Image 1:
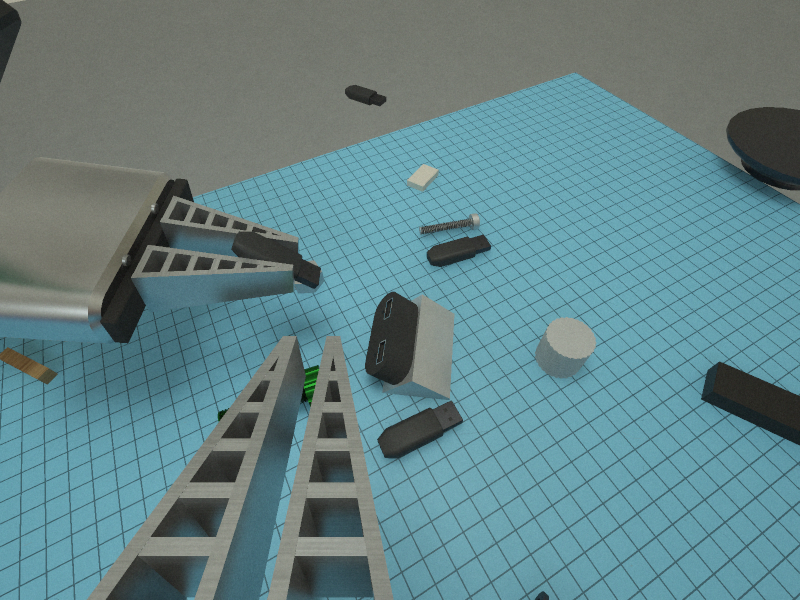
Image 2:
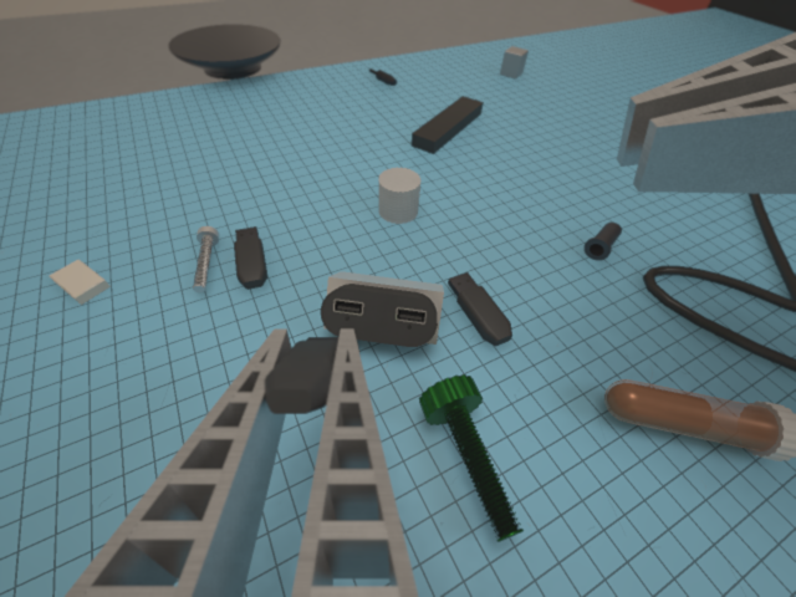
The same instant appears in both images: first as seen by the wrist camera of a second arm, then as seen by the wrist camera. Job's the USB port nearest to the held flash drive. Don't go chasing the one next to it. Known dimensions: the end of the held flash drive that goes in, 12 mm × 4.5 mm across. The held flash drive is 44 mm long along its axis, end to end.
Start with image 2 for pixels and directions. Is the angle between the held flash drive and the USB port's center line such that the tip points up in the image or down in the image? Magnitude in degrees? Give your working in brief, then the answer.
Tip at [326, 343]
30 mm back along its center line: [304, 378]
If it were straight, that would be at [294, 377]
The difference has a component of 0.7 px down in the image
At about 3.78 px/mm, that's 0.7 / 3.78 = 0.2 mm
Its back end leans asin(0.2 / 30) = 0° that way
Final answer: 0 degrees

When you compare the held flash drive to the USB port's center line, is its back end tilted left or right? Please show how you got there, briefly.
Tip at [326, 343]
30 mm back along its center line: [304, 378]
If it were straight, that would be at [294, 377]
The difference has a component of 9.7 px right
At about 3.87 px/mm, that's 9.7 / 3.87 = 2.5 mm
Its back end leans asin(2.5 / 30) = 5° that way, so its tip points left
Final answer: Right

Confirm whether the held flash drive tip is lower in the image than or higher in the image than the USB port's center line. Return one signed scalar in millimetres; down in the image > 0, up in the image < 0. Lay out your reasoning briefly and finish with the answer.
Tip at [326, 343], USB port at [348, 307]
Gap along the axis ≈ 43.6 mm
Pushed straight in, it lands at [353, 315]
Its miss has a component of 8.3 px down in the image
Scale that way ≈ 2.22 px/mm
Offset = 8.3 / 2.22 = 3.7 mm
Final answer: 3.7

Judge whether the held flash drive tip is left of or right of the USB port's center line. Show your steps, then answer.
Tip at [326, 343], USB port at [348, 307]
Gap along the axis ≈ 43.6 mm
Pushed straight in, it lands at [353, 315]
Its miss has a component of 4.5 px right
Scale that way ≈ 2.24 px/mm
Offset = 4.5 / 2.24 = 2.0 mm
Final answer: Right

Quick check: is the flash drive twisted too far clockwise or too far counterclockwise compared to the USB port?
counterclockwise
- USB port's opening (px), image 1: [388, 308]
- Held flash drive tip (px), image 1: [317, 278]
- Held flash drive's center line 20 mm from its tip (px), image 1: [282, 262]
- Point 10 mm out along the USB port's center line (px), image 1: [374, 300]
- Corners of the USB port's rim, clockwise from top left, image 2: [335, 300], [362, 303], [361, 314], [334, 310]
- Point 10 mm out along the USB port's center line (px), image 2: [343, 311]
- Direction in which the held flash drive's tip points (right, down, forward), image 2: [0.00, -0.17, 0.98]
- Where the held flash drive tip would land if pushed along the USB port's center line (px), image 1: [384, 314]
